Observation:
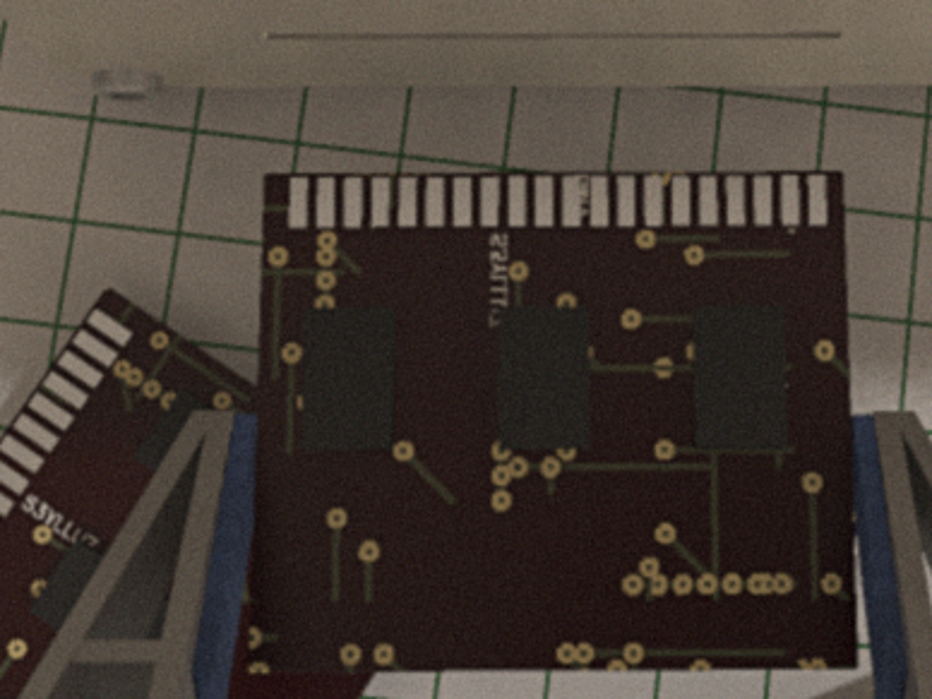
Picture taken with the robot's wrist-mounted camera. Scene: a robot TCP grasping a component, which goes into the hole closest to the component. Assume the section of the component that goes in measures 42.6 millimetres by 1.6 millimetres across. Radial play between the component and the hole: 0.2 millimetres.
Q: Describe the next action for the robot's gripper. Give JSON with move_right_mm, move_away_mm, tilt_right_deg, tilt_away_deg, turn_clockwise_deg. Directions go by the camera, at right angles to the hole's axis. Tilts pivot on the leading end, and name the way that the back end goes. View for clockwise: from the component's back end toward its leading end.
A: {"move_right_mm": -0.1, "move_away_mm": 0.0, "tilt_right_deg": 0, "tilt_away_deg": 1, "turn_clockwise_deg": 1}
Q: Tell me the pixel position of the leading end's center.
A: [553, 173]
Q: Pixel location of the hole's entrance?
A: [553, 36]
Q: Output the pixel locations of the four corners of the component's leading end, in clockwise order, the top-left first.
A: [266, 172], [840, 170], [838, 174], [269, 176]
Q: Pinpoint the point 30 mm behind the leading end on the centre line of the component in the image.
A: [554, 592]
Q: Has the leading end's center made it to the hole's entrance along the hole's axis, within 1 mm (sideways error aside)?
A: No
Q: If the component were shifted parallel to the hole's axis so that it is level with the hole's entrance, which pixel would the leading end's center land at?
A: [553, 36]
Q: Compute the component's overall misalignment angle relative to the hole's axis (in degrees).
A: 1 deg
